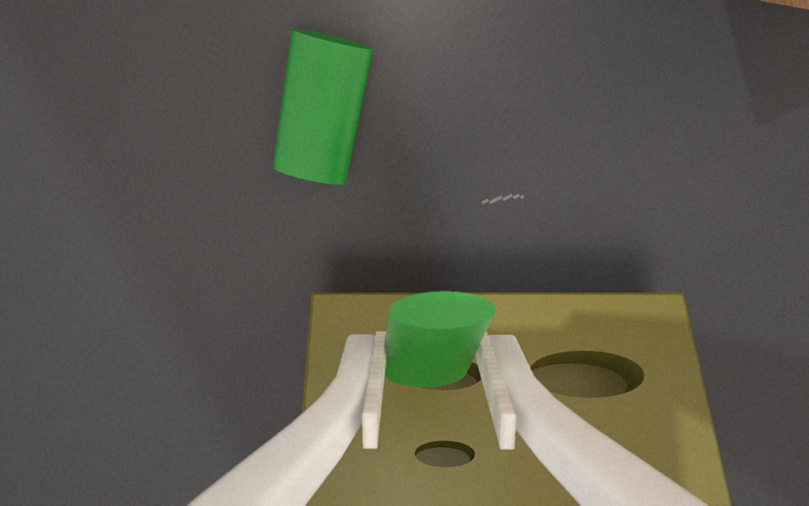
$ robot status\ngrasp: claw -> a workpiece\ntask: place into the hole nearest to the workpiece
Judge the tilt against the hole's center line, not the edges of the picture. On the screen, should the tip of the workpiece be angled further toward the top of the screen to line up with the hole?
Yes
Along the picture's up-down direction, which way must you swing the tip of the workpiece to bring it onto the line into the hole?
Upward
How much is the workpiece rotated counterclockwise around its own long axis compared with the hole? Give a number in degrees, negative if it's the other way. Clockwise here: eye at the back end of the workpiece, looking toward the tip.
3
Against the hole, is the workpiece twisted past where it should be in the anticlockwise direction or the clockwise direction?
anticlockwise
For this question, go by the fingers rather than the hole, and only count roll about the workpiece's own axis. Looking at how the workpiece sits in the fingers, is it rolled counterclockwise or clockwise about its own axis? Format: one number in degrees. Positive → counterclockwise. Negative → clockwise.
4
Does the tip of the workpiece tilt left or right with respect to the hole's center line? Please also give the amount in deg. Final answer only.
left, 4 deg
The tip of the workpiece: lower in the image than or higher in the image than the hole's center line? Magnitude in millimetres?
lower, 2.5 mm
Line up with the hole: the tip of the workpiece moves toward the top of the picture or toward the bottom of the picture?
up
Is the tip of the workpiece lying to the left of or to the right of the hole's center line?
left
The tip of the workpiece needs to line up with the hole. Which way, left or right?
right
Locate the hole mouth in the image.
[442, 373]
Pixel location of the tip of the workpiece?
[425, 371]
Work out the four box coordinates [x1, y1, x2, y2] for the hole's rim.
[403, 356, 482, 390]
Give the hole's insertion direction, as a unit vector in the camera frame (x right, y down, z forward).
[0.02, 0.44, 0.90]
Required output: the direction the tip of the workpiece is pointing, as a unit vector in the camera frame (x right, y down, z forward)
[-0.05, 0.50, 0.86]
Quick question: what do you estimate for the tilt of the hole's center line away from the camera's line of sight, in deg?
14 deg
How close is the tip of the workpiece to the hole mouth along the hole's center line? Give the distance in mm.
Hard to tell when looking along the axis: roughly 0 to 13 mm. A look from the side would settle it.
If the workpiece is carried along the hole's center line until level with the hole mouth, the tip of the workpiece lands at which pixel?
[424, 384]
